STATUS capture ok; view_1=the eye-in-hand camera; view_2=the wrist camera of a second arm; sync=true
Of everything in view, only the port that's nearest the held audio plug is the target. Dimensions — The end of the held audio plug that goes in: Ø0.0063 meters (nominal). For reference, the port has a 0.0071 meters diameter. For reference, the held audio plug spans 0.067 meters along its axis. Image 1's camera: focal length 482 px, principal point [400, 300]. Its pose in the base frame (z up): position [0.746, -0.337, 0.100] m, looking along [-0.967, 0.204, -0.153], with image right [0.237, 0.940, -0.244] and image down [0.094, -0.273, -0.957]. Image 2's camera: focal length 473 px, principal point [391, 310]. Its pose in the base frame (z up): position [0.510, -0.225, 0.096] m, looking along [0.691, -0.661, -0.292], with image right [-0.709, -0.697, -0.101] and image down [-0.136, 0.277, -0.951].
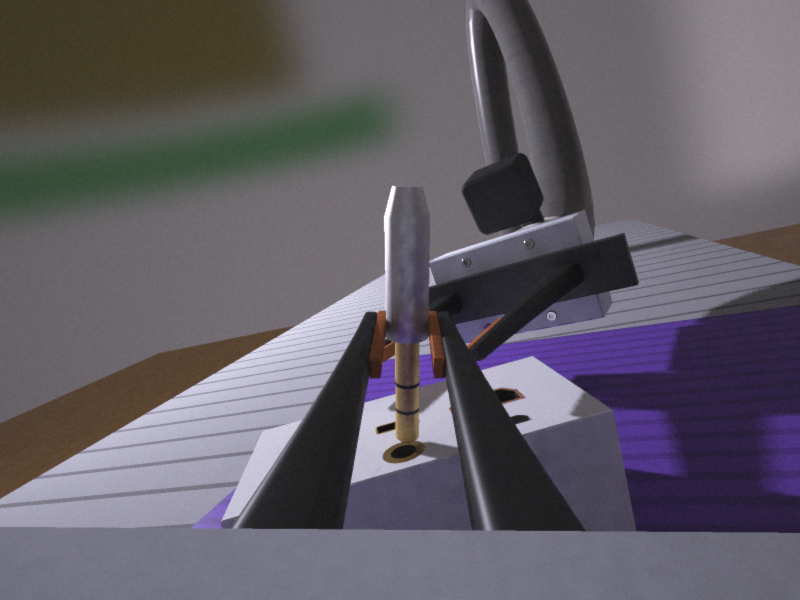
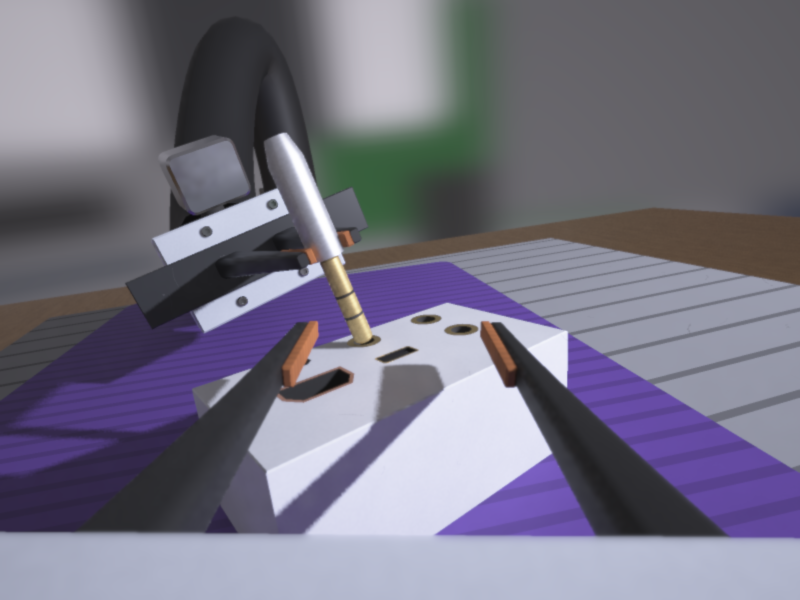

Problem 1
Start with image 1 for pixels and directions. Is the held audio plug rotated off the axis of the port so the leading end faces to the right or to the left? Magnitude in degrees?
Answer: Left, 13 deg

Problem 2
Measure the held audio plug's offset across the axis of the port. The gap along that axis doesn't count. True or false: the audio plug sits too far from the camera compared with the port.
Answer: True

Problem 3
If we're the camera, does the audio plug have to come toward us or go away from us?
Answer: toward us

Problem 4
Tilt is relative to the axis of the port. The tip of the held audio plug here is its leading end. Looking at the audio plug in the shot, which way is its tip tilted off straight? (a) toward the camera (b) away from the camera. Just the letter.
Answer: b

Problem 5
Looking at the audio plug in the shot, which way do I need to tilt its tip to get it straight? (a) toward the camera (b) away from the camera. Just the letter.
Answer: a
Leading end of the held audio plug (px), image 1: [407, 438]
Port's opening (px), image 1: [403, 451]
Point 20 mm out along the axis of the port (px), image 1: [385, 381]
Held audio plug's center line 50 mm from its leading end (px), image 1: [407, 259]
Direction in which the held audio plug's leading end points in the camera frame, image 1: [0.00, 0.96, 0.28]
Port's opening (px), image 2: [364, 341]
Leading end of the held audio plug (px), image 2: [364, 340]
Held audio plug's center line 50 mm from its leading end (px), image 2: [300, 195]
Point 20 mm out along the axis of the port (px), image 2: [356, 283]
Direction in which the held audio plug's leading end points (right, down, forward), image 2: [0.37, 0.88, 0.29]
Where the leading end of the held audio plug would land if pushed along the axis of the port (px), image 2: [365, 345]
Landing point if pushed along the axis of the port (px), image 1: [408, 444]

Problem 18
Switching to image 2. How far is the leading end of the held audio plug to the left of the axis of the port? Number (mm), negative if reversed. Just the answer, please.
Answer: -0.2
